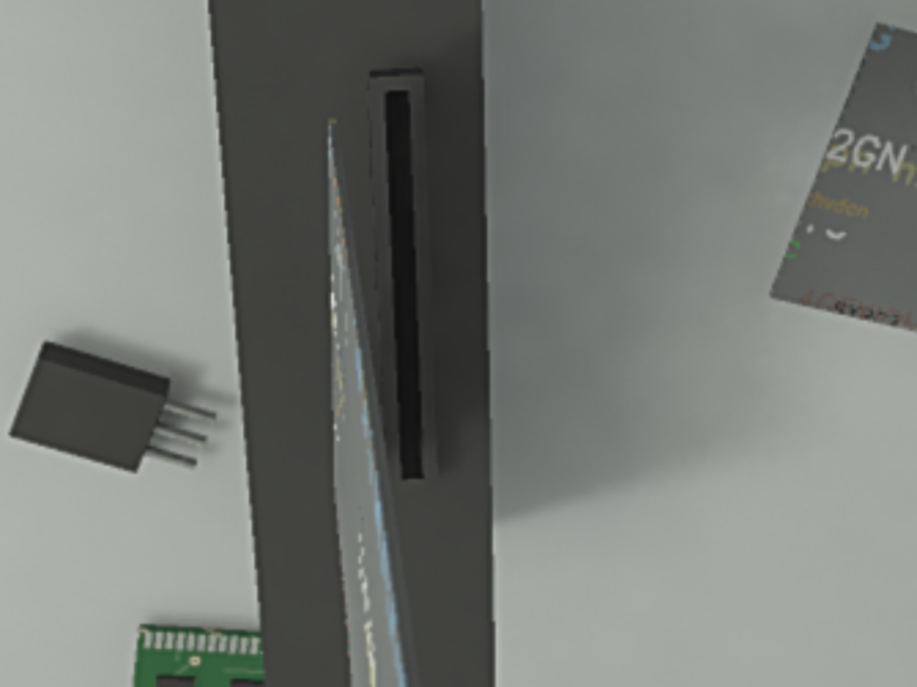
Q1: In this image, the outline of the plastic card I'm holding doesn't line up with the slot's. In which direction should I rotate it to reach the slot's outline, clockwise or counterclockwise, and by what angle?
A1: Counterclockwise, 2°.
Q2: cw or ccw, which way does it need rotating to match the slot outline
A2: ccw
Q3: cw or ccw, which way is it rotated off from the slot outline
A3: cw
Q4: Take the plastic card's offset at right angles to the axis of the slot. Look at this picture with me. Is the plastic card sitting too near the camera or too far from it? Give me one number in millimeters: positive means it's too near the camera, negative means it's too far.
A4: +1.9 mm
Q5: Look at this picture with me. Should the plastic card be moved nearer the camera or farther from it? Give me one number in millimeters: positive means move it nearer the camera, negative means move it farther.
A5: -1.9 mm
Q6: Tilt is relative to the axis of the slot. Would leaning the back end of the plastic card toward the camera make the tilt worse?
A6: No
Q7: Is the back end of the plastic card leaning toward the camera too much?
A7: No
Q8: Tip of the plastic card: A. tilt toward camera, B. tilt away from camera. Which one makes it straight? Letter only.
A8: B
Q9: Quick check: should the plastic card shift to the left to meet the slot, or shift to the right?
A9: It should shift to the right.
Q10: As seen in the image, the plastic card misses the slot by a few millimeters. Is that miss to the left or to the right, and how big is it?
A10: To the left, 9.2 mm
